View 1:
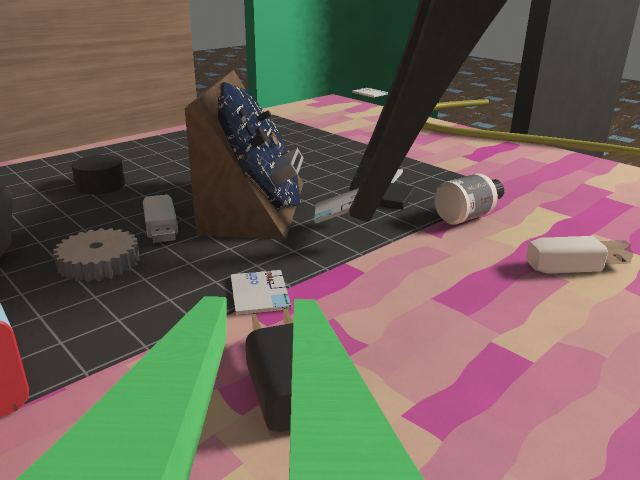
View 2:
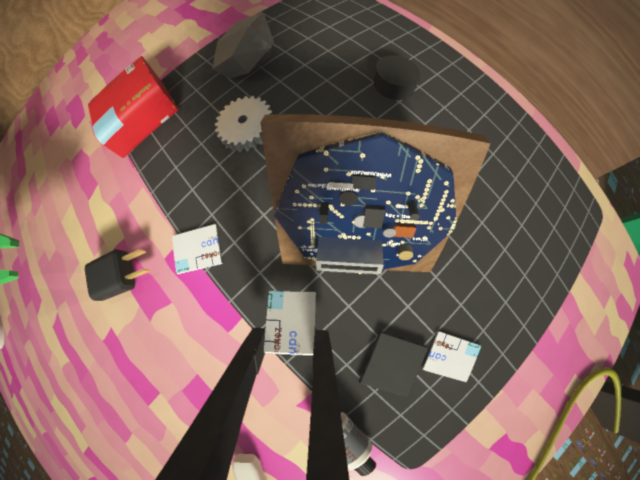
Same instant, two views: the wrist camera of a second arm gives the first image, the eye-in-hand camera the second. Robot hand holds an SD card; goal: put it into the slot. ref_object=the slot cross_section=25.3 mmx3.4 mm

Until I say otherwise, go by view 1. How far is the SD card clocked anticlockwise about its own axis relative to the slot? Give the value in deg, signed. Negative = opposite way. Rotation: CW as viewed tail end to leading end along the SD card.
0.0
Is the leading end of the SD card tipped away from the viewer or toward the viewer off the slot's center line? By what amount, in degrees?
Toward, 5.4°
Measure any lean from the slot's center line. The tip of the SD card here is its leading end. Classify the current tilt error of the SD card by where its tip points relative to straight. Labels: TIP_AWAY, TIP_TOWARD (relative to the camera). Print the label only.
TIP_TOWARD
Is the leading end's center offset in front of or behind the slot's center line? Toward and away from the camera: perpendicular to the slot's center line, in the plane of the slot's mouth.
In front
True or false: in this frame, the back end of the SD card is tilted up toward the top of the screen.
False
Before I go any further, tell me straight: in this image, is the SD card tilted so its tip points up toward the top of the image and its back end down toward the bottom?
Yes
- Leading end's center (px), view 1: [315, 213]
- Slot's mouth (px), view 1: [297, 160]
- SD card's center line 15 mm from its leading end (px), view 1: [341, 204]
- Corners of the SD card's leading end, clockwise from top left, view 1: [315, 203], [317, 206], [315, 223], [313, 220]
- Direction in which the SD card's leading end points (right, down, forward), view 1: [-0.93, 0.32, 0.19]
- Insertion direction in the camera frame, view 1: [-0.86, 0.42, 0.29]
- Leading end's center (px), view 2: [292, 292]
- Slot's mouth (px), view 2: [349, 267]
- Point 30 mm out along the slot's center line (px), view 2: [347, 331]
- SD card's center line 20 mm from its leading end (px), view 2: [290, 329]
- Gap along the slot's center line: 0.9 mm
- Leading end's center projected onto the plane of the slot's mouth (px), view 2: [292, 290]
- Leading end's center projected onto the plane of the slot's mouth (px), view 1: [314, 214]
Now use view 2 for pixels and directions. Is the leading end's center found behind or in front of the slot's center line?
Behind
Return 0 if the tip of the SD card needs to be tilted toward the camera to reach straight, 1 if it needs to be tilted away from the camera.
1
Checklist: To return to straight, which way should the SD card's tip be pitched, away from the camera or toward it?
The tip should be pitched 8.1° away from the camera.
